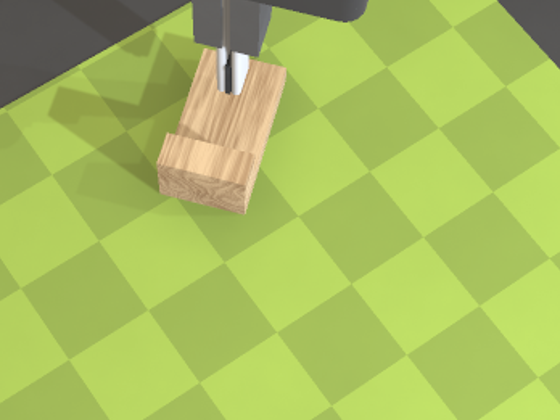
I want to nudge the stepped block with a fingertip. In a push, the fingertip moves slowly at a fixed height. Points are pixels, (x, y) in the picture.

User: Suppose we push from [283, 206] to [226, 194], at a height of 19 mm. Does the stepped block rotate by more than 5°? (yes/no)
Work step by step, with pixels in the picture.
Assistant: In the picture, it goes mostly left.
The center of mass is at [219, 139]. Projected to the push's height, it's at [219, 134].
The push's line passes below the center of mass.
Pushing left, below the center of mass, turns it clockwise.
Answer: yes
